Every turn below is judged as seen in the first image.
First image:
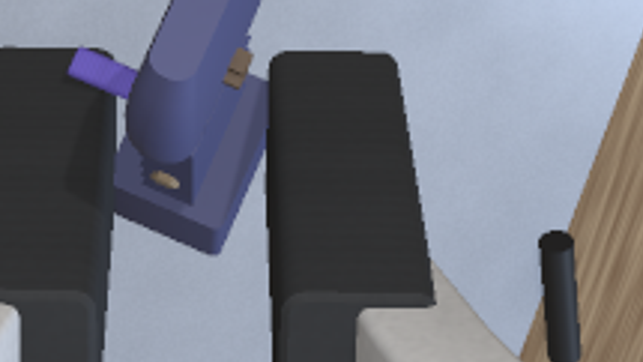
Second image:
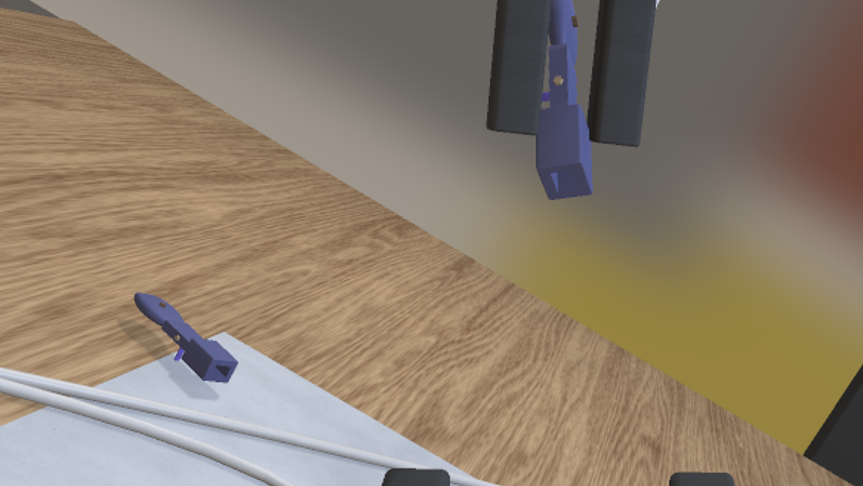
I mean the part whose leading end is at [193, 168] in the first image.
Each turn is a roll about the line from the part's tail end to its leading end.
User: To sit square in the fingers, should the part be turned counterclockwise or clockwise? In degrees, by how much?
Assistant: counterclockwise, 23°
